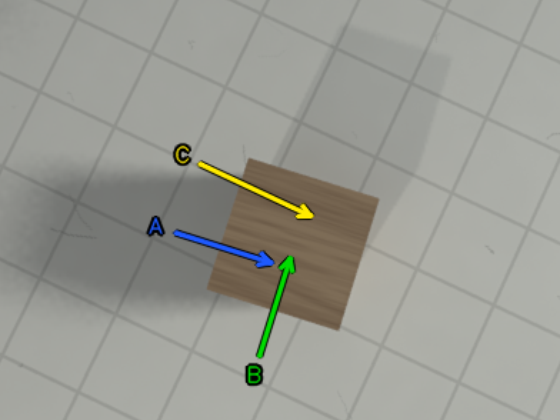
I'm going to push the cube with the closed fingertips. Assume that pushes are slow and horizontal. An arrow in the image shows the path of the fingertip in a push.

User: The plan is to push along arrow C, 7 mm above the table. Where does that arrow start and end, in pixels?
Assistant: From (200, 164) to (310, 215)

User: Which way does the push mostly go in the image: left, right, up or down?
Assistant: right

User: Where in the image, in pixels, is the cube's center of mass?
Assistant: (296, 241)

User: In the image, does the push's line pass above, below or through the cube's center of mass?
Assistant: Above it

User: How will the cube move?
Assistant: It slides, and turns clockwise by about 25° (seen from above).
